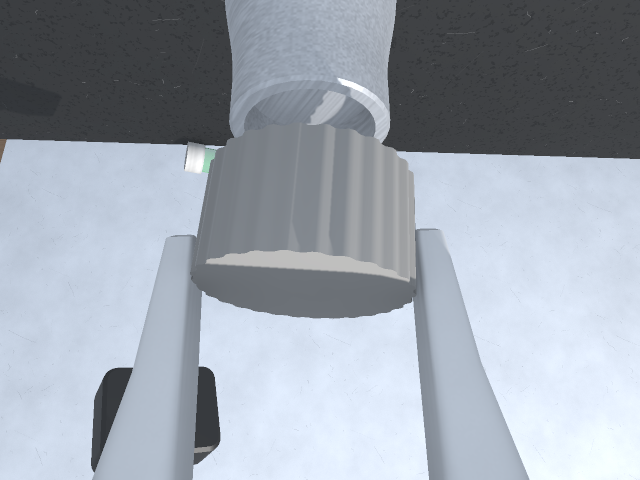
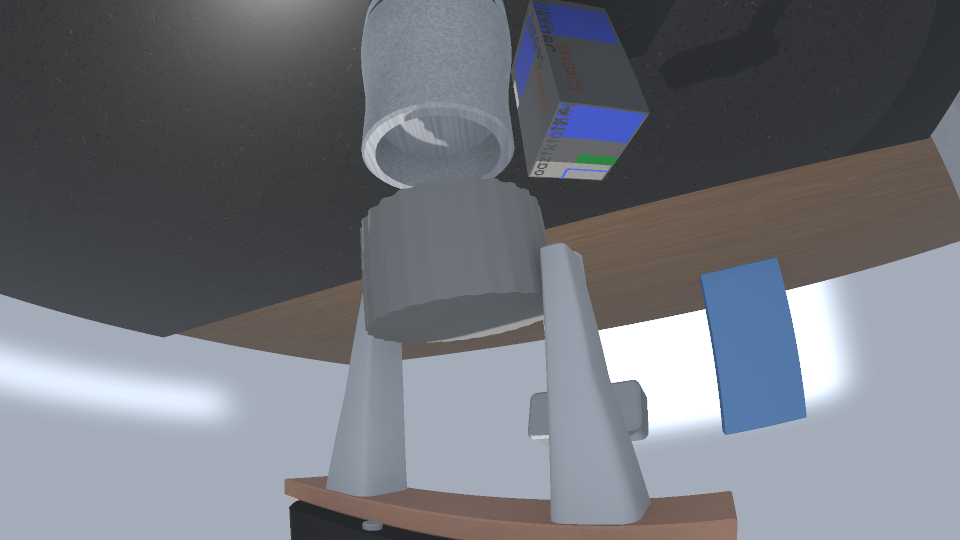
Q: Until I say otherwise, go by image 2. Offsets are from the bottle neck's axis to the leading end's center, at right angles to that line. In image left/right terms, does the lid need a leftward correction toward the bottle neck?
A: Yes
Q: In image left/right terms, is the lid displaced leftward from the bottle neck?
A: No
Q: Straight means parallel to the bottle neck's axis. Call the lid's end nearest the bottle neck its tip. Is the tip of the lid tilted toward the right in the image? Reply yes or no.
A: no
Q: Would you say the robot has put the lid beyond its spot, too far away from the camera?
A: Yes
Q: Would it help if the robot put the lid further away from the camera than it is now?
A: No
